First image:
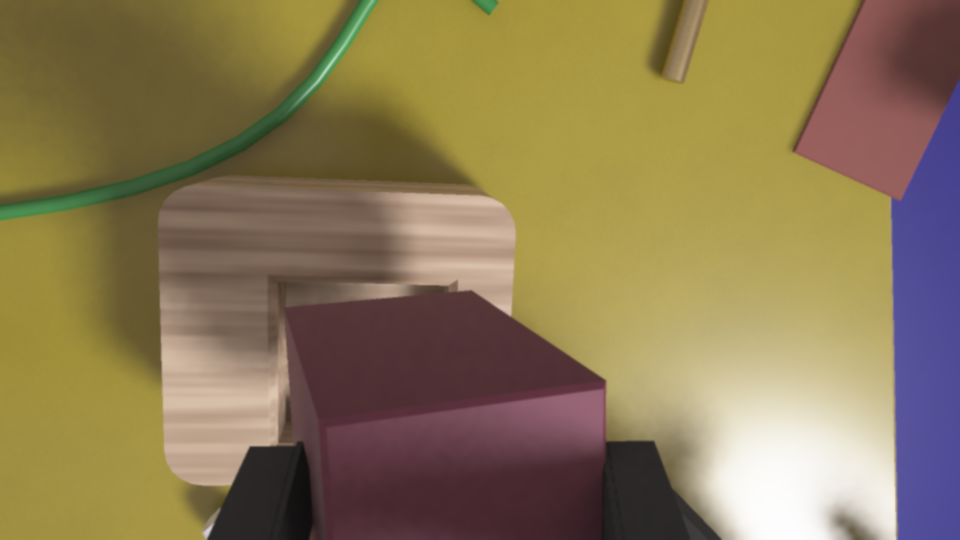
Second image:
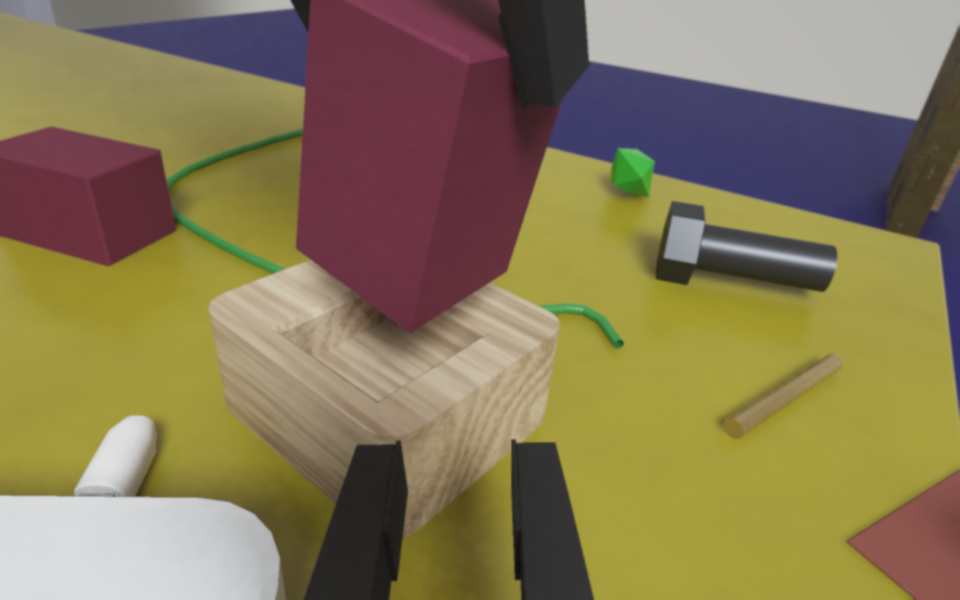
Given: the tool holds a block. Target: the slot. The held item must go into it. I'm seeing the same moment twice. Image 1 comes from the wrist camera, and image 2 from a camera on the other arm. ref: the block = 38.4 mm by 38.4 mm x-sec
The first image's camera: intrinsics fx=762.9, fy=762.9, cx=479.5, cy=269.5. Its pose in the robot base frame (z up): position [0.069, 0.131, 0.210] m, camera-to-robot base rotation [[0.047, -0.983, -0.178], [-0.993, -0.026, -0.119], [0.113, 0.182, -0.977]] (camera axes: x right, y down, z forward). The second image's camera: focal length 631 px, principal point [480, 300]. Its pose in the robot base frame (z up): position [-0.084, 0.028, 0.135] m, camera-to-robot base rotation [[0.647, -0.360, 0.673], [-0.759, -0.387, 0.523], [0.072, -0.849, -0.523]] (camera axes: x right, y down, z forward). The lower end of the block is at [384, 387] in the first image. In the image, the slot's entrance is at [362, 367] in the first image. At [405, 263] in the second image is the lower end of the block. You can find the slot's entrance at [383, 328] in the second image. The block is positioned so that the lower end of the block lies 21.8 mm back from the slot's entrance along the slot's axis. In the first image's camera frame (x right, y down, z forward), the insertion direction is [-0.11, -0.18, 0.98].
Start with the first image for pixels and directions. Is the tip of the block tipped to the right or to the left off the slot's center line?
Left

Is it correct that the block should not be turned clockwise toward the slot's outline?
No

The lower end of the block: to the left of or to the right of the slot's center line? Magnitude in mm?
5 mm right

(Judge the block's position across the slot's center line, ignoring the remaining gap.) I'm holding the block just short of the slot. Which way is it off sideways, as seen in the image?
Right.

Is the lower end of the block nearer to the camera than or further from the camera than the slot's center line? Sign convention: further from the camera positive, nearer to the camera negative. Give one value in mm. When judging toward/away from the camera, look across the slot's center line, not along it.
-3

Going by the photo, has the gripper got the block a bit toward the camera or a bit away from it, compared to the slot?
A bit toward the camera, 3 mm.
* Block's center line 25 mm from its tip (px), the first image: [411, 432]
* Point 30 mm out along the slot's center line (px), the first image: [356, 413]
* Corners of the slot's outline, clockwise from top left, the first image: [276, 283], [449, 287], [442, 446], [276, 446]
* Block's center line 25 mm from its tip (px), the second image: [421, 178]
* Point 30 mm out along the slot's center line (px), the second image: [383, 230]
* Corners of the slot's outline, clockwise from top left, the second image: [280, 327], [388, 278], [484, 330], [378, 395]
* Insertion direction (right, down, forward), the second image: [-0.07, 0.85, 0.52]
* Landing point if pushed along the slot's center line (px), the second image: [404, 332]
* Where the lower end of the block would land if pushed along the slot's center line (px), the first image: [385, 356]

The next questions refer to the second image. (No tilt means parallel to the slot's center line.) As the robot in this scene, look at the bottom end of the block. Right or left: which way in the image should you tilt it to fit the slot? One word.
right

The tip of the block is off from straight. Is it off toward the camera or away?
away

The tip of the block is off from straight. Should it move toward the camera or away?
toward
